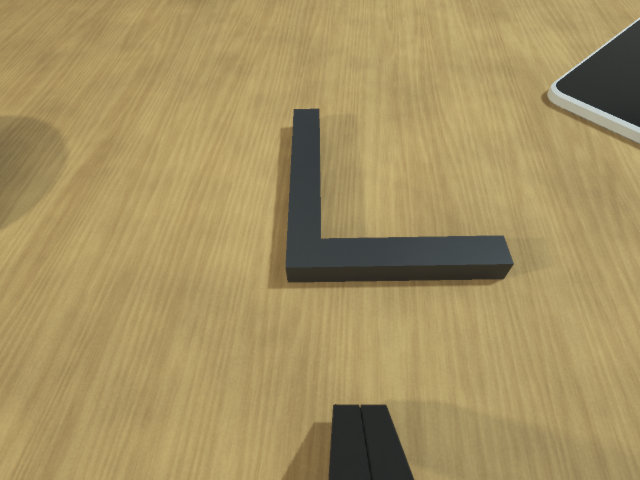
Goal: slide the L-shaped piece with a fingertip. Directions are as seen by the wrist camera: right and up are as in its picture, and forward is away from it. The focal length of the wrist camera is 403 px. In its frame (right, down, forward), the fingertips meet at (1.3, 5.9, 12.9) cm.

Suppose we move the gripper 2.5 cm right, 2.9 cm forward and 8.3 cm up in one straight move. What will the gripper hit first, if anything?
Nothing

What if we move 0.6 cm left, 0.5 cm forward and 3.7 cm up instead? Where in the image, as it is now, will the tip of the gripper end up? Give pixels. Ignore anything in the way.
(340, 304)

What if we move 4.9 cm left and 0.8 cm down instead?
(207, 448)

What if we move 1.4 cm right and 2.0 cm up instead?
(402, 360)

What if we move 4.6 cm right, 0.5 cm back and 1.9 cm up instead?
(510, 368)

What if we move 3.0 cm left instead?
(264, 422)
